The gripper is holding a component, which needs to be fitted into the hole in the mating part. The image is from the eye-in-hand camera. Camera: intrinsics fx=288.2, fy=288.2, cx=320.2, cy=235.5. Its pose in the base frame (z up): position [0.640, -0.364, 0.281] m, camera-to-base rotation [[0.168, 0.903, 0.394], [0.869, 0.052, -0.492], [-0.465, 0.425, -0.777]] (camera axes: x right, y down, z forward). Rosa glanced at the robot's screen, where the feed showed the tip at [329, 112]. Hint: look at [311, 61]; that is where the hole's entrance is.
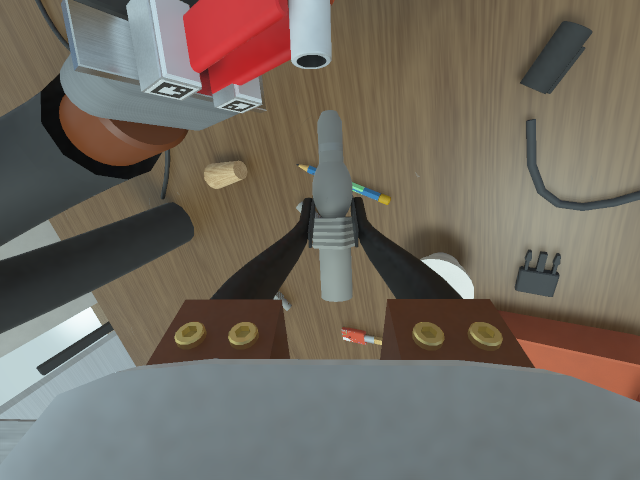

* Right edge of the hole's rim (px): [326, 60]
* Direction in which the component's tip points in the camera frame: [-0.05, -0.99, -0.10]
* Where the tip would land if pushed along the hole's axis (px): [327, 65]
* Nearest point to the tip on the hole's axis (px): [313, 110]
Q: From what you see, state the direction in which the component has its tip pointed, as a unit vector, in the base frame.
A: [-0.95, -0.04, -0.32]
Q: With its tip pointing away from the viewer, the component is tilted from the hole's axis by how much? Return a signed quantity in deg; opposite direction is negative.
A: +4
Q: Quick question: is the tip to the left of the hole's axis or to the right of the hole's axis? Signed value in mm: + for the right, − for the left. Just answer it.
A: +5
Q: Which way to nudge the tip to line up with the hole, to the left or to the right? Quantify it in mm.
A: Left, 5 mm
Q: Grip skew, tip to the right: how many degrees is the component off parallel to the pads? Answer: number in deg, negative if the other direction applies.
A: -2
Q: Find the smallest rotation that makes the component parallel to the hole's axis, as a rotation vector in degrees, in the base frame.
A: [1, 3, -2]
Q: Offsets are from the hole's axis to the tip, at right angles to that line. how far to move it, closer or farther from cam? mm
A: closer, 3 mm
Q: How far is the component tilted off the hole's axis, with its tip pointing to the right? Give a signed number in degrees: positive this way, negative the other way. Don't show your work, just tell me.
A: -1
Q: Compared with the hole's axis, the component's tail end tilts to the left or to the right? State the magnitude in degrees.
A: Right, 1°
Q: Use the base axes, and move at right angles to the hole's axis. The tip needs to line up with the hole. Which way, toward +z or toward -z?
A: +z
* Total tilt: 4°
